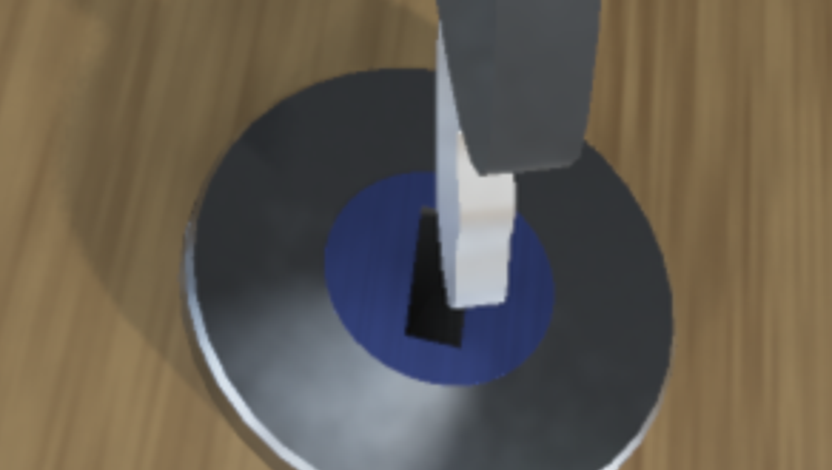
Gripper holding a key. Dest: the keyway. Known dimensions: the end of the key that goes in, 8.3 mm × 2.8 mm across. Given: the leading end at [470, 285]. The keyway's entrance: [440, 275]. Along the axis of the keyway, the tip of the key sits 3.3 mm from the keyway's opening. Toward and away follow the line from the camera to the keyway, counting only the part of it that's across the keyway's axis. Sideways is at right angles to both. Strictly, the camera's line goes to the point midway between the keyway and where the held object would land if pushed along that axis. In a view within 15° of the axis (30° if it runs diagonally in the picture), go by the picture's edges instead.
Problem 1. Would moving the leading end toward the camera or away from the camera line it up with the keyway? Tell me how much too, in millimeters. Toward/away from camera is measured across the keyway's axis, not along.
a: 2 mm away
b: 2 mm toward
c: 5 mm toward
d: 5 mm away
a
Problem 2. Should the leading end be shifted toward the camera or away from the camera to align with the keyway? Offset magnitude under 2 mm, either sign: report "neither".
neither
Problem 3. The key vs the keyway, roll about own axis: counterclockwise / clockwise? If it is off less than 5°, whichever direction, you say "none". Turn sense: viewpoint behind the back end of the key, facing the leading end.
Counterclockwise
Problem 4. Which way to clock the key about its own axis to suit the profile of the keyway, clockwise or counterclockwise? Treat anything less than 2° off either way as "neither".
Clockwise
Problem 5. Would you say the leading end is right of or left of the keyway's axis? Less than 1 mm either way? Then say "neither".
Right
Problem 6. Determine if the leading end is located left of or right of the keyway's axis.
Right
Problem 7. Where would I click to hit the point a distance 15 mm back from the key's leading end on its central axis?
[475, 139]
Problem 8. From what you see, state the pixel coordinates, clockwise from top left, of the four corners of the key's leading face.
[443, 269], [490, 263], [497, 300], [449, 306]
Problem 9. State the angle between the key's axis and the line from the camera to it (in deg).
30°
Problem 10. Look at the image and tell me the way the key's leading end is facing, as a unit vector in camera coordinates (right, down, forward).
[-0.01, 0.59, 0.81]
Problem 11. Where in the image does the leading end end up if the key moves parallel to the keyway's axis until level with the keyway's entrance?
[454, 310]
